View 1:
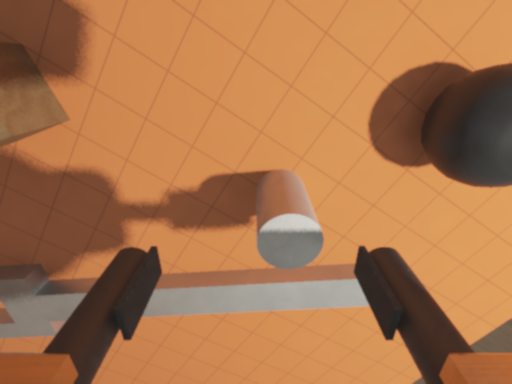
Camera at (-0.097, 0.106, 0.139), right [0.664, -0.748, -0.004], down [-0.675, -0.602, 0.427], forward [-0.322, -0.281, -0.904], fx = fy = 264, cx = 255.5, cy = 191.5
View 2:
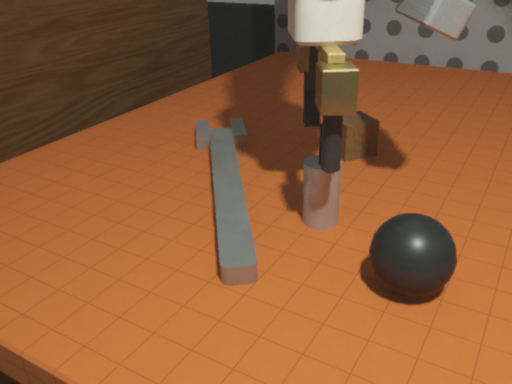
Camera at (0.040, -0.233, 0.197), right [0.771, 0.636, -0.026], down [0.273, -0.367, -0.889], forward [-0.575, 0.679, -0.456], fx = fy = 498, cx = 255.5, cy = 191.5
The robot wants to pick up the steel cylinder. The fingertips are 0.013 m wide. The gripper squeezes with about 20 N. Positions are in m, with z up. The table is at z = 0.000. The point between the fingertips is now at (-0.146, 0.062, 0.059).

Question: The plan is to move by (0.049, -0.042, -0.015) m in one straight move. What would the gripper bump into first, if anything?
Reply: The steel cylinder

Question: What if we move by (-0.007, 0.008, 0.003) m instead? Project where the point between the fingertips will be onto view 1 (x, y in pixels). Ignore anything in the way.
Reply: (230, 264)

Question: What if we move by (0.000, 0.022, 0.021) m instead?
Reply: (200, 266)
